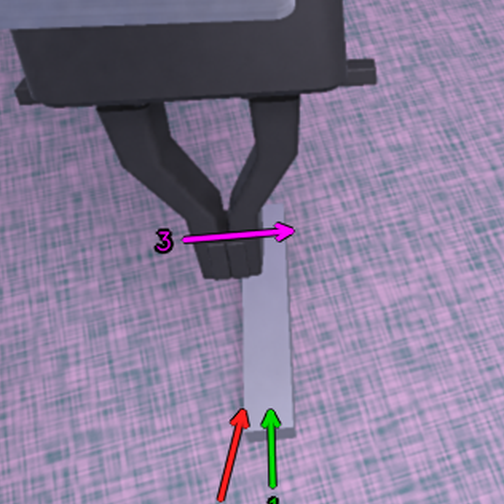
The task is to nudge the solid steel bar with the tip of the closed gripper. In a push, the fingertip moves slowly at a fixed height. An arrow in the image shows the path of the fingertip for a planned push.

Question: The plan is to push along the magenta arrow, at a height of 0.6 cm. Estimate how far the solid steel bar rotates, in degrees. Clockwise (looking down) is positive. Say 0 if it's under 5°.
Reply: 26

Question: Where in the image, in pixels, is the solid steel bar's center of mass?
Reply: (267, 314)

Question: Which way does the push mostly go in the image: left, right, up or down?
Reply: right

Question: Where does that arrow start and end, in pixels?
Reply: From (185, 239) to (290, 230)
